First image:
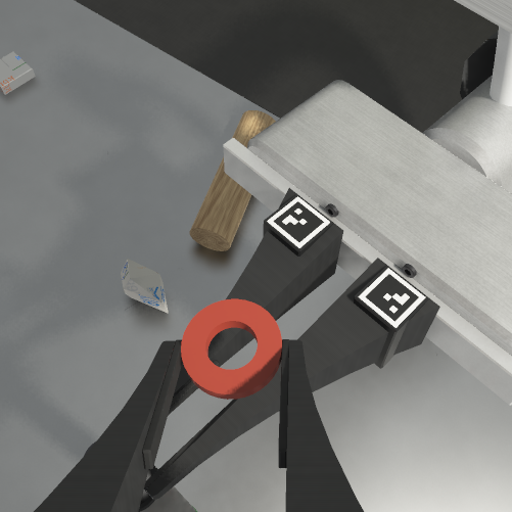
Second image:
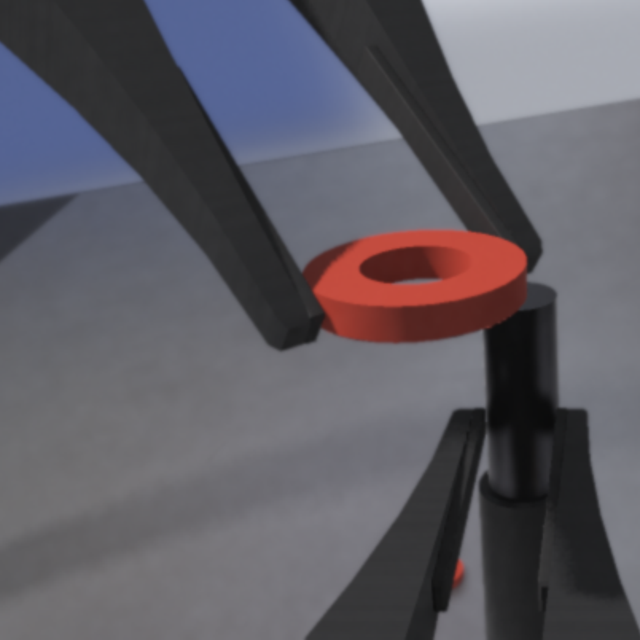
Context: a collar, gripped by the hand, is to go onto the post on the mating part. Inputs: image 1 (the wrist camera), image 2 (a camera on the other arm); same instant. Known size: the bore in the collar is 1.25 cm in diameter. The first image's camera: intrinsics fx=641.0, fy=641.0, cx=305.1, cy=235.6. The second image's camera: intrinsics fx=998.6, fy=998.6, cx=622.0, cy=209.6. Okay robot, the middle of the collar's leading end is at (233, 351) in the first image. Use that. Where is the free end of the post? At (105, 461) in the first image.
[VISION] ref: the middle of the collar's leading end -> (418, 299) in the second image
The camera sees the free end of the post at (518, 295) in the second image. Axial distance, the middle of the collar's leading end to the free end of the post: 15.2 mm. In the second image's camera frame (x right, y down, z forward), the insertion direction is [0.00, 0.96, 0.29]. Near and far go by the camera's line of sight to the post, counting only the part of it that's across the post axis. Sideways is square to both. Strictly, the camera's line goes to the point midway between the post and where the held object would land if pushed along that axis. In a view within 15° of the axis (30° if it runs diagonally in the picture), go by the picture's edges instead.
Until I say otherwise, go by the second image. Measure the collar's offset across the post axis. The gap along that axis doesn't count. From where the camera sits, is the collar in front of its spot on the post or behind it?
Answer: in front
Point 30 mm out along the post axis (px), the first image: (68, 430)
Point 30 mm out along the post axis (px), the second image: (512, 103)
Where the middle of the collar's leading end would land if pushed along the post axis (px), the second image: (426, 419)
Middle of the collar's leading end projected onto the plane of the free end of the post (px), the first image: (238, 371)
